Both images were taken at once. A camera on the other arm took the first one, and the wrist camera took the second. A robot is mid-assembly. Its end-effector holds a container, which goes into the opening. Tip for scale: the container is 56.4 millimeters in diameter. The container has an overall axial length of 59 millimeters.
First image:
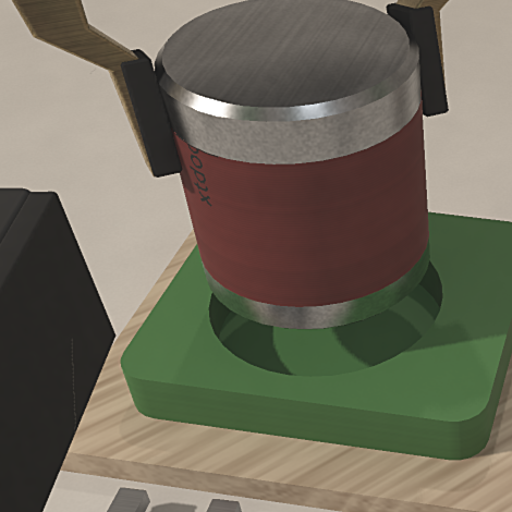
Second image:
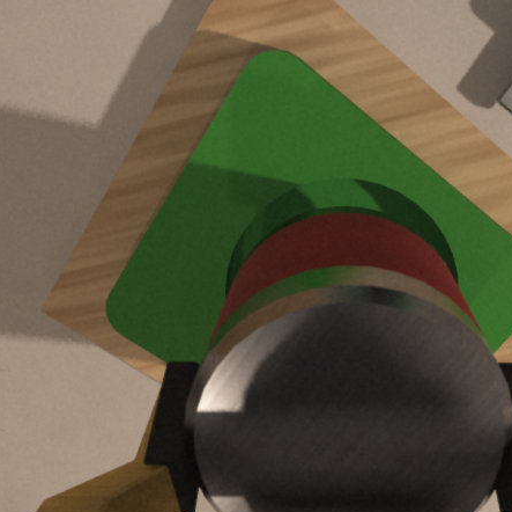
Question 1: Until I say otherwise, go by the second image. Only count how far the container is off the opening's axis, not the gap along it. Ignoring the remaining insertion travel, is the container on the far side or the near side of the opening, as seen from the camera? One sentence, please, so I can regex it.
It is on the far side.

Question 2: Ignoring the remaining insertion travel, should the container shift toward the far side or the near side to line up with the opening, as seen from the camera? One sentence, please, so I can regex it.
It should shift toward the near side.

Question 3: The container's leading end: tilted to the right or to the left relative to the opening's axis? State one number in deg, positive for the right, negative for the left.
0
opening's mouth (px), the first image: (327, 296)
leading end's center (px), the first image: (320, 262)
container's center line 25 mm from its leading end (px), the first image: (307, 179)
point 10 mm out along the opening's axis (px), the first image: (323, 266)
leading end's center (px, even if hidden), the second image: (343, 321)
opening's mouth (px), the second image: (342, 300)
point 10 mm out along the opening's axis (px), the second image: (343, 314)
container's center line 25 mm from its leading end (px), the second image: (346, 364)
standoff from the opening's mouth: 10.0 mm
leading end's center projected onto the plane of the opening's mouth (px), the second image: (342, 307)
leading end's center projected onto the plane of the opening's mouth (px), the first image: (325, 292)

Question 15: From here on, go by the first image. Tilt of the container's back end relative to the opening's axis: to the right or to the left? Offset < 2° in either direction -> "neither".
neither
